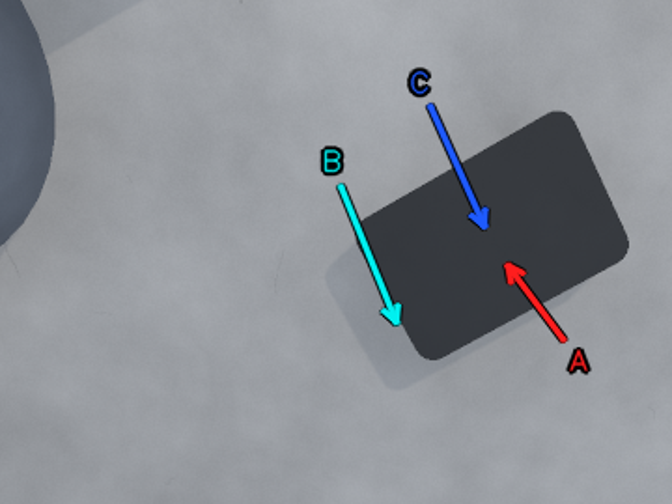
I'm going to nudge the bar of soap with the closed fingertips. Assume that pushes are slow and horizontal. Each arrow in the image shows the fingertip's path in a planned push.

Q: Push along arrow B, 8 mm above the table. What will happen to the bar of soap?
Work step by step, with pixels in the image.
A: The push goes from [340, 186] to [396, 322].
In the image, it goes mostly down.
The center of mass is at [491, 242].
The push's line passes left of the center of mass.
Pushing down, left of the center of mass, turns it counterclockwise.
Answer: It slides, and turns counterclockwise by about 35° (seen from above).
